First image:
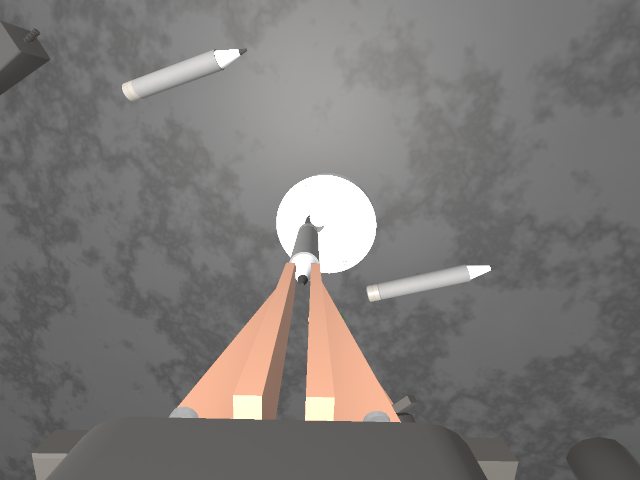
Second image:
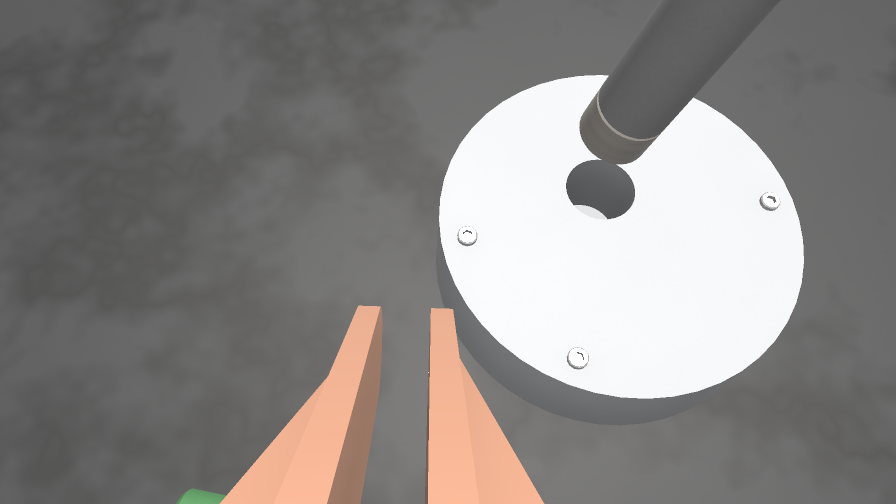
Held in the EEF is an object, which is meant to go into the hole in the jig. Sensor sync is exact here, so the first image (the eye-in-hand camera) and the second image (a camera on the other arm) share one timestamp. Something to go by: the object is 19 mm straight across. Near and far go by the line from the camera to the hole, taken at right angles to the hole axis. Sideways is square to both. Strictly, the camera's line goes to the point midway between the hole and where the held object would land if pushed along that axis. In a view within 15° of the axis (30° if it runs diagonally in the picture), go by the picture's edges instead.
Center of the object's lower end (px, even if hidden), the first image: (308, 232)
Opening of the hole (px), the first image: (314, 223)
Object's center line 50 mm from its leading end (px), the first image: (306, 244)
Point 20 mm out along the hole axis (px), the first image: (311, 228)
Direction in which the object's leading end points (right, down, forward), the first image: [-0.02, -0.21, 0.98]
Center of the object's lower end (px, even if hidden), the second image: (611, 134)
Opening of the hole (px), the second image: (600, 188)
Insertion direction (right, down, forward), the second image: [-0.05, 0.45, 0.89]
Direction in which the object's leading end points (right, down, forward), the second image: [-0.21, 0.37, 0.91]
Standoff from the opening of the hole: 28.0 mm
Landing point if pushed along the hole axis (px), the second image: (589, 189)
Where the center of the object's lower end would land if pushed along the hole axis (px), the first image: (312, 225)

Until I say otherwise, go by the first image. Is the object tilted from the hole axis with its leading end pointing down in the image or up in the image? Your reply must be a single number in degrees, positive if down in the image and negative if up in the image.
4

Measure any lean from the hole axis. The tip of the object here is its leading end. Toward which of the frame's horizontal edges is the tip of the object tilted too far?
Toward the bottom edge

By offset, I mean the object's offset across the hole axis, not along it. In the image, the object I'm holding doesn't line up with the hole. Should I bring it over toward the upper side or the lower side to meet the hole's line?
upper

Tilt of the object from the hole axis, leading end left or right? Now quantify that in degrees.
Left, 9°

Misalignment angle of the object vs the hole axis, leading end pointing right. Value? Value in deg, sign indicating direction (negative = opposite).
-9

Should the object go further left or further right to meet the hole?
right

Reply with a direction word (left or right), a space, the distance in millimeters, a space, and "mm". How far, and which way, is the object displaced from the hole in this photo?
left 2.1 mm

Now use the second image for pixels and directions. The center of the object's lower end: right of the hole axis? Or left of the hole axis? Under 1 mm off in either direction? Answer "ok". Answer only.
Left
